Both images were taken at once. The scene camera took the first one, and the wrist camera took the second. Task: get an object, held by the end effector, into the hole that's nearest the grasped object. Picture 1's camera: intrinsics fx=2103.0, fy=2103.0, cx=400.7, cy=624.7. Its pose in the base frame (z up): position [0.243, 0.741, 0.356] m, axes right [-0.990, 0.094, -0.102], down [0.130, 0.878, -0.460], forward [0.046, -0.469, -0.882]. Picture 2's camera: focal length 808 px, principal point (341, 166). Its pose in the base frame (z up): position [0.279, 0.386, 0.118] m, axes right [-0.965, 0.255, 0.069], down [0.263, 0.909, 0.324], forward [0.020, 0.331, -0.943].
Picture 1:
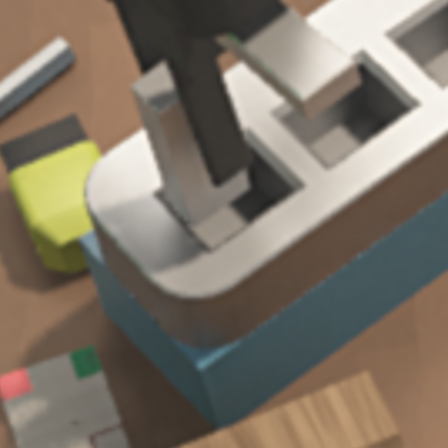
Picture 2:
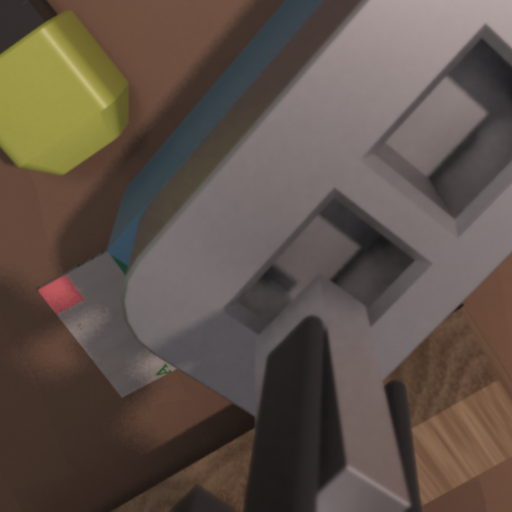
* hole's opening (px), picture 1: (228, 189)
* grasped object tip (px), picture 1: (208, 194)
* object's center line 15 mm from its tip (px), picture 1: (196, 152)
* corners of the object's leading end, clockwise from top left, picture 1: (167, 201), (223, 161), (249, 188), (194, 228)
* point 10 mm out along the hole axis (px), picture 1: (222, 161)
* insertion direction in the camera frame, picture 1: [0.05, 0.41, 0.91]
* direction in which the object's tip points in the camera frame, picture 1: [0.09, 0.39, 0.92]
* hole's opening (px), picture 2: (327, 286)
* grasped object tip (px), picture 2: (310, 321)
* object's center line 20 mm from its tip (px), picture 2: (319, 408)
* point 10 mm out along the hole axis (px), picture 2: (335, 321)
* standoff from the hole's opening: 3.3 mm
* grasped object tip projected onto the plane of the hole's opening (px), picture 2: (308, 310)
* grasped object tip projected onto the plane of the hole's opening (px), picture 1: (210, 203)
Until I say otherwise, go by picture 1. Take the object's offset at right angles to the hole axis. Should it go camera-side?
No.
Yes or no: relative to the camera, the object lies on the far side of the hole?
No
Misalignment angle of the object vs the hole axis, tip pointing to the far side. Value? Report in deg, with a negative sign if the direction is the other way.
+1
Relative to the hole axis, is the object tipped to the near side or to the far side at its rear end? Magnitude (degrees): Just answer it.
1° to the near side
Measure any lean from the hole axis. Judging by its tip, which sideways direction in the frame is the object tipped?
Right
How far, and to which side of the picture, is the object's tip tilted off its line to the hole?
2° to the right
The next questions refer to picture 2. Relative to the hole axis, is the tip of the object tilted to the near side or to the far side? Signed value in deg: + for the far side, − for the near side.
-1
